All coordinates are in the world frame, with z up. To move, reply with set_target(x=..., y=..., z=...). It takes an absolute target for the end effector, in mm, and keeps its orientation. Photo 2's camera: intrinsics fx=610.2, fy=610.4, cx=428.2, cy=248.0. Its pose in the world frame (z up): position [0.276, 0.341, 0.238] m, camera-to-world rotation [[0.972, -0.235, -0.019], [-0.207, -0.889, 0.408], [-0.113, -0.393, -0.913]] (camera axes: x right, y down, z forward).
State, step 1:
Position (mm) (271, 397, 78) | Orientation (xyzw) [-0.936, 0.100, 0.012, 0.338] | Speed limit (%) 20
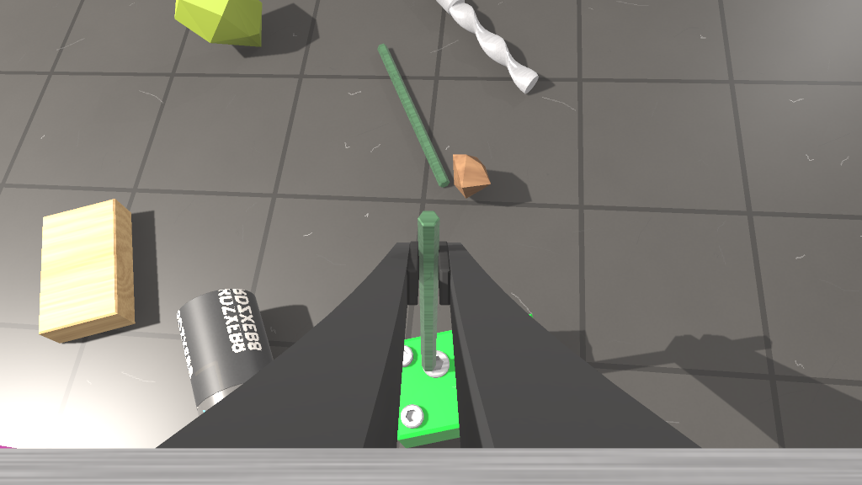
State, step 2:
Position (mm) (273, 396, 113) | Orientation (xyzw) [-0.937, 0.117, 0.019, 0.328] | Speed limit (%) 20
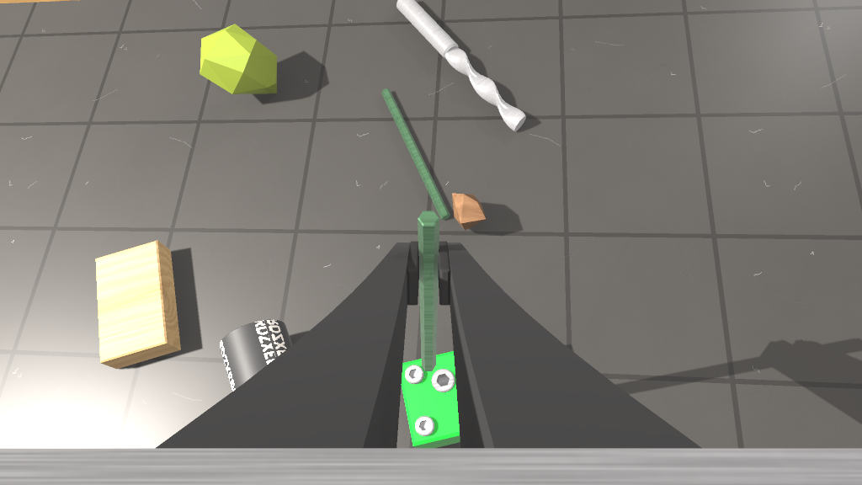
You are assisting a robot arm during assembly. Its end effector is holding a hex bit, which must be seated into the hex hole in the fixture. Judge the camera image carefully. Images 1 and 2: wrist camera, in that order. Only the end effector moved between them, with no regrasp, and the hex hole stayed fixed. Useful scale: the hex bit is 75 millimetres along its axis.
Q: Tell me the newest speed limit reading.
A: 20%

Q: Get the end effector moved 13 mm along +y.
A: set_target(x=273, y=409, z=113)
